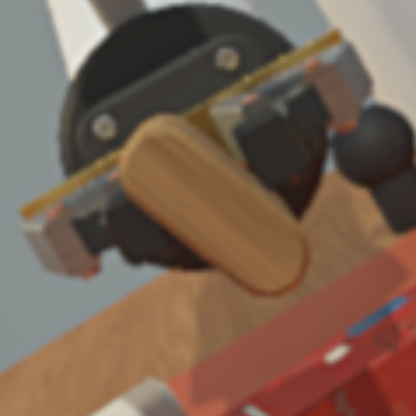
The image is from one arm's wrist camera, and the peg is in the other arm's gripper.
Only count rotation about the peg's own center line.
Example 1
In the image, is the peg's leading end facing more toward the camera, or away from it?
Toward
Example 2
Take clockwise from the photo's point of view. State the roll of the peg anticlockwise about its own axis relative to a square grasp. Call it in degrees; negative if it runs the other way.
21
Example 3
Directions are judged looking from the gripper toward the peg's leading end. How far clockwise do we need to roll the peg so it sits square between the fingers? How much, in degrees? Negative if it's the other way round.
-21
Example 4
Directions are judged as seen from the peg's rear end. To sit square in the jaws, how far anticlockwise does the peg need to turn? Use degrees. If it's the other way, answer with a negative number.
21
